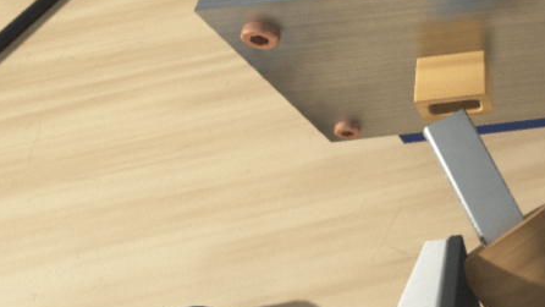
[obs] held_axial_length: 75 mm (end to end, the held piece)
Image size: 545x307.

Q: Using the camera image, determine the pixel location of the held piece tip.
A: (443, 119)
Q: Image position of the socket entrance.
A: (455, 108)
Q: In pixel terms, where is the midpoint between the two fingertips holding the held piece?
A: (535, 265)
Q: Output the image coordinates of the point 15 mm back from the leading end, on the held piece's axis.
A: (494, 214)
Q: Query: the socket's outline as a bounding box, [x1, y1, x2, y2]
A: [426, 99, 482, 116]
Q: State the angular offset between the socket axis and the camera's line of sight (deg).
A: 62 deg
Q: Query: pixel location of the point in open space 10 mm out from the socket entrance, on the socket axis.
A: (454, 174)
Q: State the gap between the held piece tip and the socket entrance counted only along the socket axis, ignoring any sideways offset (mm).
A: 2 mm
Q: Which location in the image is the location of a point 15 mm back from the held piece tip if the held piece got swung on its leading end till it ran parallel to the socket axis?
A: (440, 228)
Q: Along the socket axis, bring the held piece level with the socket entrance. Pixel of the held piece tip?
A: (444, 107)
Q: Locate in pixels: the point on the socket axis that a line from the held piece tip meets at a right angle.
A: (454, 119)
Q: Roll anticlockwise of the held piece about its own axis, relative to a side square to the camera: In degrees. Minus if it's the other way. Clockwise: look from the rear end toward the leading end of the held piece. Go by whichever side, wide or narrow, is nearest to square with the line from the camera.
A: -13
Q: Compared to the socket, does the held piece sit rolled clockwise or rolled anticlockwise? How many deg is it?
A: clockwise, 18 deg
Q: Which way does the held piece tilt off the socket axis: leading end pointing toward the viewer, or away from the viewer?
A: toward
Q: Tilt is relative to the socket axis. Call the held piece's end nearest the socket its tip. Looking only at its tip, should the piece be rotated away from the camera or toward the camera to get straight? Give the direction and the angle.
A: Away from the camera, 19°
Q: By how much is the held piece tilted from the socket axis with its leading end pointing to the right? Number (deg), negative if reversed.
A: -29
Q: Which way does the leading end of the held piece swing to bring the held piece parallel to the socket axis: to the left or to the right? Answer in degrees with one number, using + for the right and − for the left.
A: 29
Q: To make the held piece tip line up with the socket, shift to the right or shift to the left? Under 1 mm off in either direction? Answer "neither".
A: right
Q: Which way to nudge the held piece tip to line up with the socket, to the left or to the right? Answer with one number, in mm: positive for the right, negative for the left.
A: 2
